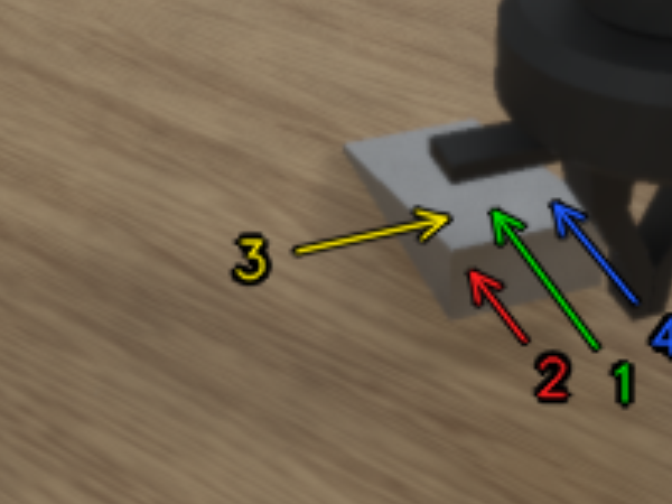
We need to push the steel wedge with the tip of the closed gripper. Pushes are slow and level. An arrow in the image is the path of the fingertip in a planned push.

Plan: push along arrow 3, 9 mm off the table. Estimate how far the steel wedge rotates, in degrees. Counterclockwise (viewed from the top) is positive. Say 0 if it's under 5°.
0
